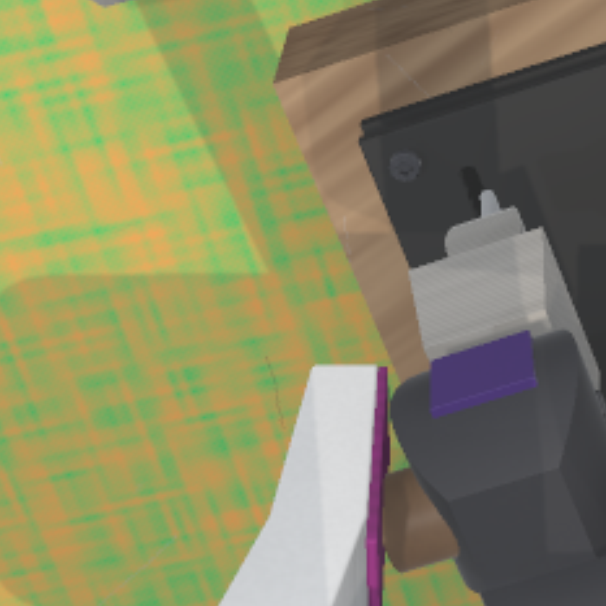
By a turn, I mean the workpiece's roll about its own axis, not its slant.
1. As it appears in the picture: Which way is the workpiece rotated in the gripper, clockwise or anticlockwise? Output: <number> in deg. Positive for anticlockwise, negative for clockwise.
+20
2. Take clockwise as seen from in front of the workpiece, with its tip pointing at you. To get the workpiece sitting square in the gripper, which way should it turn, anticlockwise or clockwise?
Anticlockwise
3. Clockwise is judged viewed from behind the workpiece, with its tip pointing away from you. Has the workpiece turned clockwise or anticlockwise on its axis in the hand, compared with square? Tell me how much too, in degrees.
Anticlockwise, 20 degrees
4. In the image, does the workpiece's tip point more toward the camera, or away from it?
Away
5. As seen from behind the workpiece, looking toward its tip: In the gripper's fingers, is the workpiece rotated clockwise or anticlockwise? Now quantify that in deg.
Anticlockwise, 20 degrees
